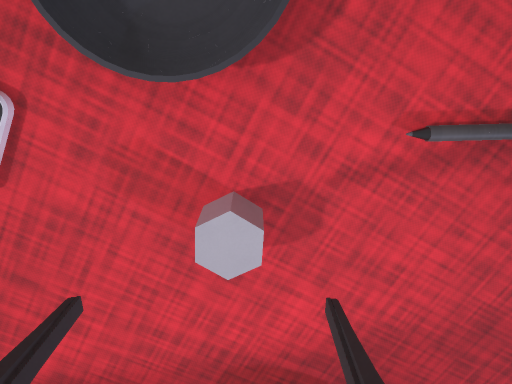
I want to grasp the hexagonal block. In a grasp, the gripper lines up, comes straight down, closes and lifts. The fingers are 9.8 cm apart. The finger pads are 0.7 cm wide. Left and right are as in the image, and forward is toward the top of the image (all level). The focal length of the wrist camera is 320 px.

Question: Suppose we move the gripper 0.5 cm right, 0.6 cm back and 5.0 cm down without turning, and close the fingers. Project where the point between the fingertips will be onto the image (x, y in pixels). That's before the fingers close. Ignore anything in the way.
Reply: [227, 252]

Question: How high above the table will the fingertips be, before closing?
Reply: 4.1 cm

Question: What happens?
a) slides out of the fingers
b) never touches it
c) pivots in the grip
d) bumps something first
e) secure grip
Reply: b

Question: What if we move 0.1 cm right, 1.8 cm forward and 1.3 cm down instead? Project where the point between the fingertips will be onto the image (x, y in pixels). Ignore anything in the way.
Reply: [209, 246]

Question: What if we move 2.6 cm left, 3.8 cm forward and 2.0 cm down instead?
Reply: [143, 198]
